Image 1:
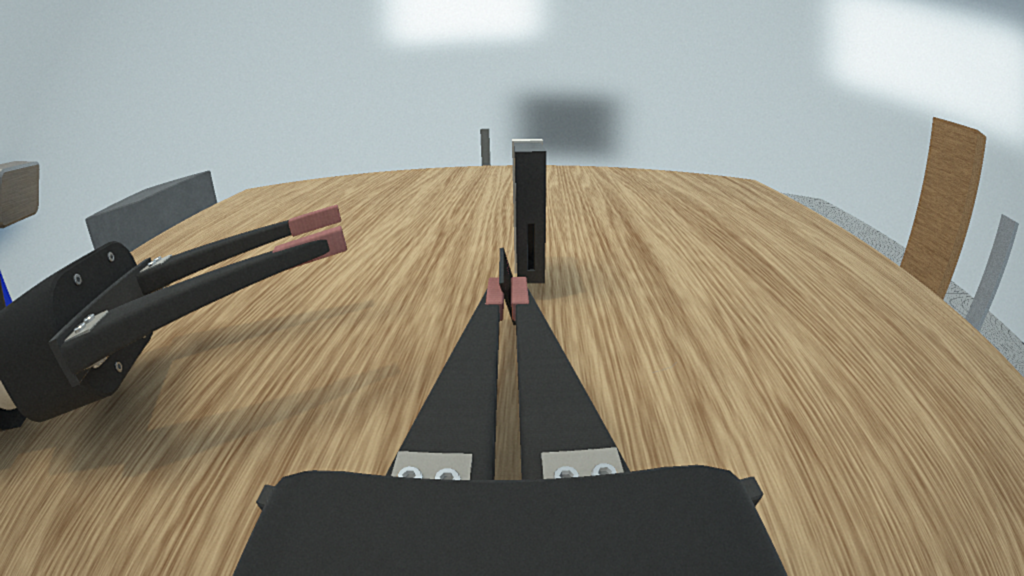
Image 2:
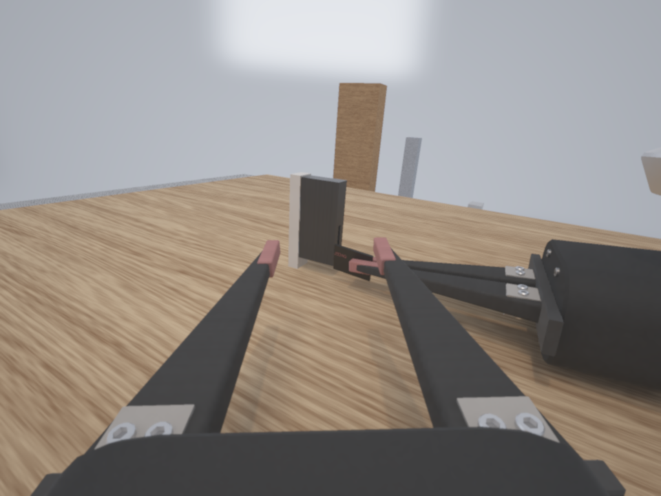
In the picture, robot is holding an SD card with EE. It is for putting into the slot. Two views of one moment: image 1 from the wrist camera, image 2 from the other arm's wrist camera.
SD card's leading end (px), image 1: (508, 267)
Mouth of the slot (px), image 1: (530, 247)
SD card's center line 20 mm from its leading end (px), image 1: (508, 289)
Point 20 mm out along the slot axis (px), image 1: (533, 264)
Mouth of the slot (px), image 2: (338, 240)
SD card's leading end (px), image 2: (334, 256)
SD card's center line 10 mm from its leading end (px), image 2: (345, 260)
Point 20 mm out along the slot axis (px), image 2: (361, 245)
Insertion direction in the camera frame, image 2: [-0.89, -0.21, 0.40]
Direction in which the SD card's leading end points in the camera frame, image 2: [-0.89, -0.29, 0.36]
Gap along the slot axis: 0.0025 m
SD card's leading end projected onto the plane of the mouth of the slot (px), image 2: (331, 255)
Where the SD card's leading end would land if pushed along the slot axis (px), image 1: (508, 265)
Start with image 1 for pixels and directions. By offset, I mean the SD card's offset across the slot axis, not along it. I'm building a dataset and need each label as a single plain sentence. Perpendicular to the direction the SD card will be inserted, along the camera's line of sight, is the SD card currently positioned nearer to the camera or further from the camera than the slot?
It is positioned further from the camera.
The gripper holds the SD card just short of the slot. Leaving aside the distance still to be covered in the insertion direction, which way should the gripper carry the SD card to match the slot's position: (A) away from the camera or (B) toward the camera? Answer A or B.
B
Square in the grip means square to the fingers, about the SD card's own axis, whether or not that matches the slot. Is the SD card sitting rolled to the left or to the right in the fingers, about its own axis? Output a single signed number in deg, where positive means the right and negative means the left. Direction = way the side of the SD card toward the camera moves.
-13.9
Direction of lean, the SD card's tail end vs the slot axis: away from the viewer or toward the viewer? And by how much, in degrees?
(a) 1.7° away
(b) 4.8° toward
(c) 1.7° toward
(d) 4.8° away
d
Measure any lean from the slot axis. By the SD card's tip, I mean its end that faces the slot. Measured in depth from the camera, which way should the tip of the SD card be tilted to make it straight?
Away from the camera
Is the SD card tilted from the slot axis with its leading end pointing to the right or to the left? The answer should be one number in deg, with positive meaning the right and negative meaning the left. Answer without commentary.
-0.6
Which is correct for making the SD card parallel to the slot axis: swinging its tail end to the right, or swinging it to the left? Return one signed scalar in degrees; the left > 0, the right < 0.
0.6
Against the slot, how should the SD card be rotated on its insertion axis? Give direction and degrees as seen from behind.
Clockwise 13.9°
